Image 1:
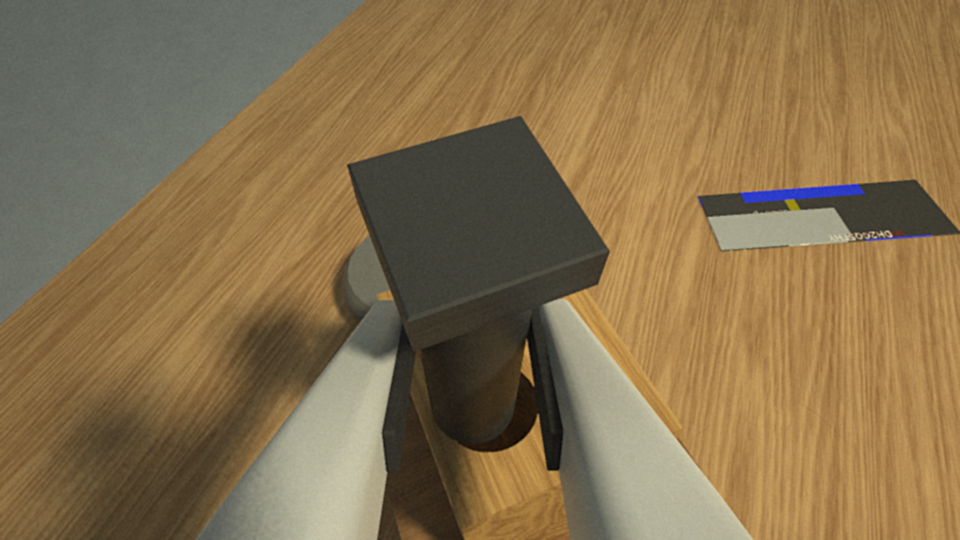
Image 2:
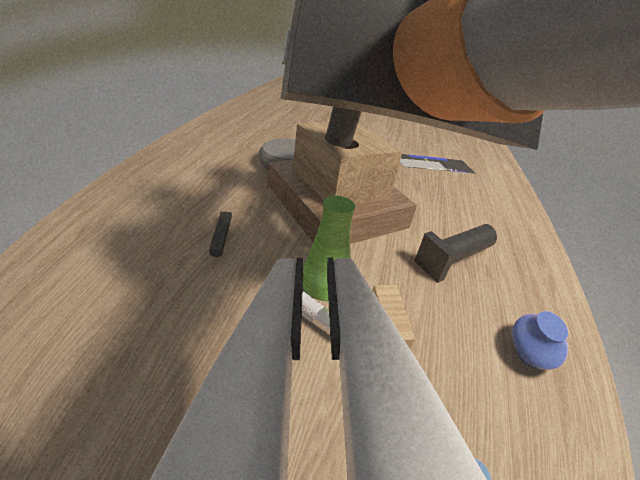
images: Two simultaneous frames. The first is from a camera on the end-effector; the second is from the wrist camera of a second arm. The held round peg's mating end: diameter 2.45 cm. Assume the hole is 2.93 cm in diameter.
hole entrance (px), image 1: (488, 404)
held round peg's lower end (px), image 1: (472, 402)
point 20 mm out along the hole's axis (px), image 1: (484, 369)
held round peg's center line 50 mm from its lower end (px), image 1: (472, 322)
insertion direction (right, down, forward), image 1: [0.07, 0.65, 0.76]
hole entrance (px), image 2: (343, 142)
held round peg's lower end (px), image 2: (338, 139)
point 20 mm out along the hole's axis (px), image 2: (346, 121)
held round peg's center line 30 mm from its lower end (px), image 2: (346, 110)
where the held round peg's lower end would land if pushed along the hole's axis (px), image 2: (338, 142)
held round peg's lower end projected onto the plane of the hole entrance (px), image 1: (473, 405)
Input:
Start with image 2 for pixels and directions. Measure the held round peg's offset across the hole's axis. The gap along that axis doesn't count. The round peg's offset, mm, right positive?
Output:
-4.5 mm
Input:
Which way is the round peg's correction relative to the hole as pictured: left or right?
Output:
Right
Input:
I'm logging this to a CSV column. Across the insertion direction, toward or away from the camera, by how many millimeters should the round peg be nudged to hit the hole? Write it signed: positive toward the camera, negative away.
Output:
-1.1
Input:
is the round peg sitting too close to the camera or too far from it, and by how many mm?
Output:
too close to the camera, 1.1 mm
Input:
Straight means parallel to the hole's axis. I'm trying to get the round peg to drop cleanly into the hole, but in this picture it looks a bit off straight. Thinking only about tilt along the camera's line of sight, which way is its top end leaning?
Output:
Toward the camera
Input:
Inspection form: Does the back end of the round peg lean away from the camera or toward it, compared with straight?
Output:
The back end leans 7° toward the camera.
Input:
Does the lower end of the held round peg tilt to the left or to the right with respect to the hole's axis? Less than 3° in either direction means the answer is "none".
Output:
left
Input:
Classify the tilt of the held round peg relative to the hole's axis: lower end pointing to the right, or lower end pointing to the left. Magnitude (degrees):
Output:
left, 6°
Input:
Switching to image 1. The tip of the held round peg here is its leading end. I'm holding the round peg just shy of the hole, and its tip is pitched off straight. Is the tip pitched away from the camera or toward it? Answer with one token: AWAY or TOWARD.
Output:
AWAY
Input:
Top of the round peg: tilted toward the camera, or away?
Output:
Toward
